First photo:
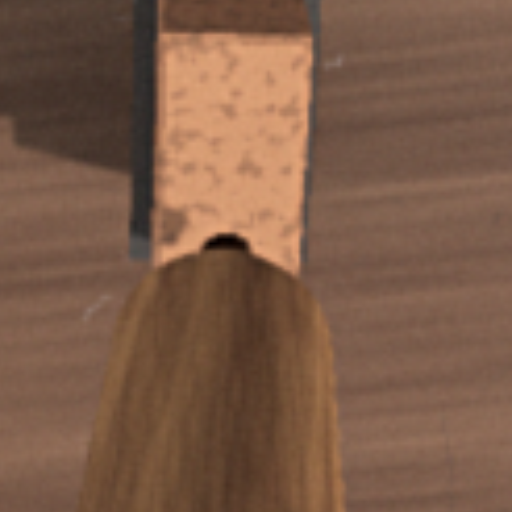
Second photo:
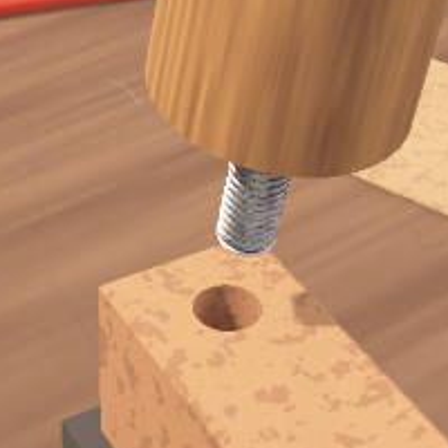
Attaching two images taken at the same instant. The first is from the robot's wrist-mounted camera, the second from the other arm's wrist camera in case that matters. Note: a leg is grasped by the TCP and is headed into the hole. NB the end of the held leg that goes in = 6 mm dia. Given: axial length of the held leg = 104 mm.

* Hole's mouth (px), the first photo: (226, 256)
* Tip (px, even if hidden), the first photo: (225, 285)
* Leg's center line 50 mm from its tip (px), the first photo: (212, 499)
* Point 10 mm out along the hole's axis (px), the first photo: (229, 297)
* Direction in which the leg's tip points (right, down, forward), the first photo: [0.08, -0.22, 0.97]
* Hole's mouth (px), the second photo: (227, 307)
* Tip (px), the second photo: (244, 236)
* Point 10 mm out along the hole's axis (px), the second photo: (230, 229)
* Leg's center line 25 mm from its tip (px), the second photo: (292, 31)
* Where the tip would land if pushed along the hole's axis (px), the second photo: (241, 316)
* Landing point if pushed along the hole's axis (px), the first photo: (222, 243)
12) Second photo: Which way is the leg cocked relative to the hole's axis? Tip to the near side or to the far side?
Far side
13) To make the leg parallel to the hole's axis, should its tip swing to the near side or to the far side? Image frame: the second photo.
Near side
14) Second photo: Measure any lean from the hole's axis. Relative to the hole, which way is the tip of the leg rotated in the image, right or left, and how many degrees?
Left, 8 degrees
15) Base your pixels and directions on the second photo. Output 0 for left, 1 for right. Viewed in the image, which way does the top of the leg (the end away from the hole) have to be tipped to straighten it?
0
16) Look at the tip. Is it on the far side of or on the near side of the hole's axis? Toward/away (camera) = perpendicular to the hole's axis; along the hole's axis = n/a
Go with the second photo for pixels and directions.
Near side
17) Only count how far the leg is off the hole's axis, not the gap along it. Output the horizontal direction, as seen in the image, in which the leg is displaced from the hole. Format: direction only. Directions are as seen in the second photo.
right
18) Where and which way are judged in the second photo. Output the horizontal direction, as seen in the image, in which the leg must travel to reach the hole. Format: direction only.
left
